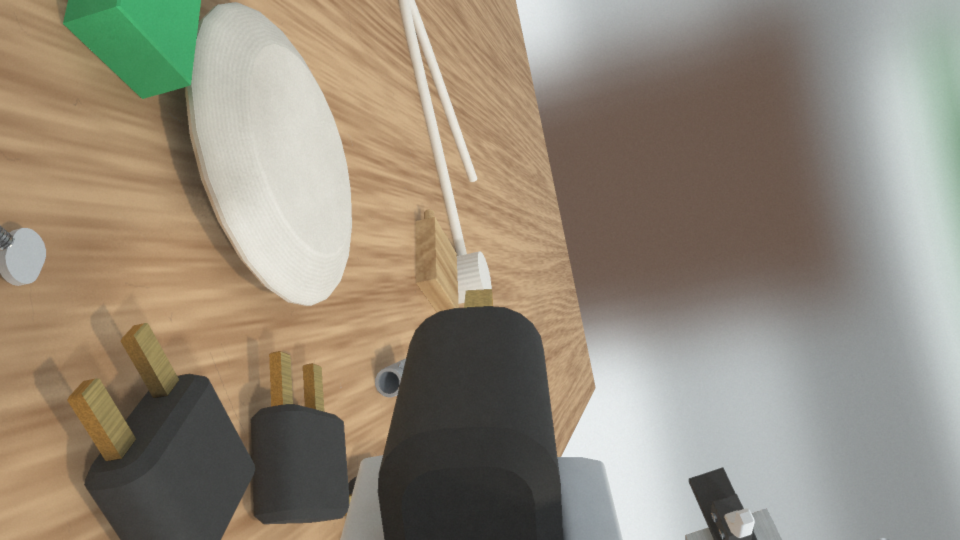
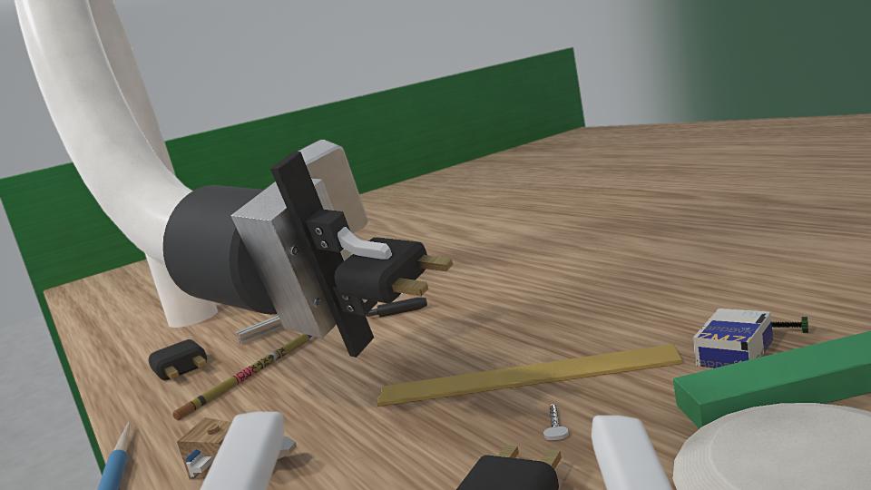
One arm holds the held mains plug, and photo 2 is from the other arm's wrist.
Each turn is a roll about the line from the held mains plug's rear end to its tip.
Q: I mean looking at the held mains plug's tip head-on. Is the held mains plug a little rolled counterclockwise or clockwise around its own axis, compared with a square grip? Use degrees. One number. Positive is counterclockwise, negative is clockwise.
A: -5
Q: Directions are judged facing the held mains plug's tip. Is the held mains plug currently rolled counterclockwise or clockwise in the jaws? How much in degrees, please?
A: 5 degrees clockwise
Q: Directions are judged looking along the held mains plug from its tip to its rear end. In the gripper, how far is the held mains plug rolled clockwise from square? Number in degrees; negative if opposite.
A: 5
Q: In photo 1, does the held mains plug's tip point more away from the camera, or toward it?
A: Away
